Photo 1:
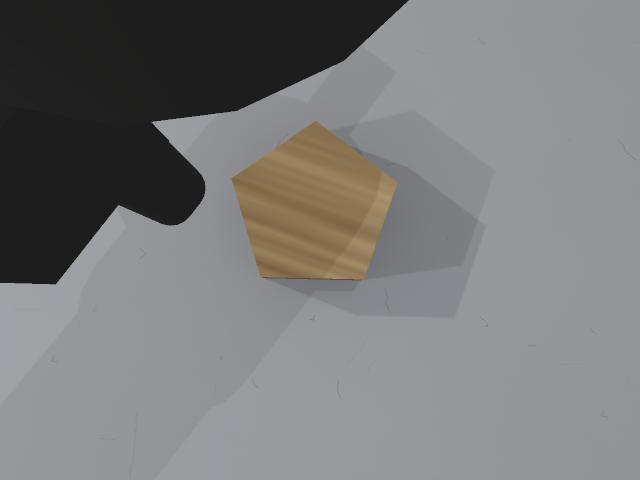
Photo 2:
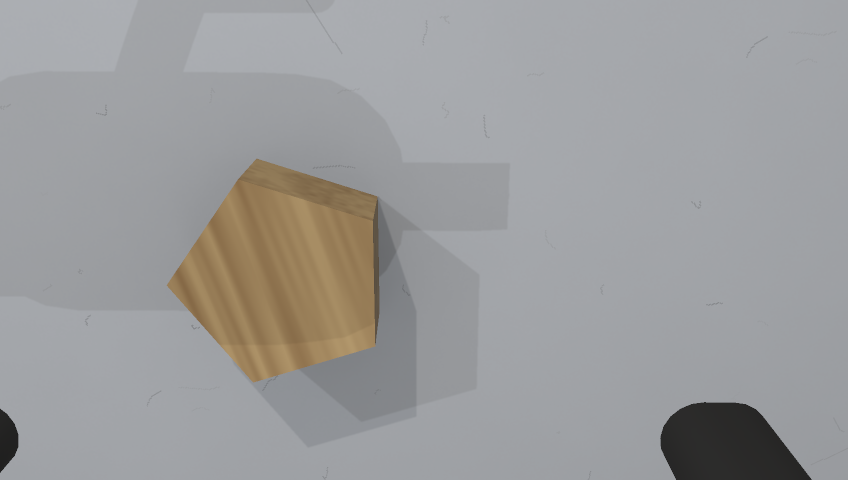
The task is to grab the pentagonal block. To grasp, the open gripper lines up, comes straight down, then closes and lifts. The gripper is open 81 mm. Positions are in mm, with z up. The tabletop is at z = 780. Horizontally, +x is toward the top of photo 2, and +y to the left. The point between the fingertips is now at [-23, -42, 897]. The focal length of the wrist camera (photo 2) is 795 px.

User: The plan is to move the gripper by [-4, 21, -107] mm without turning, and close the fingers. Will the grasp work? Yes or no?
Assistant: Yes
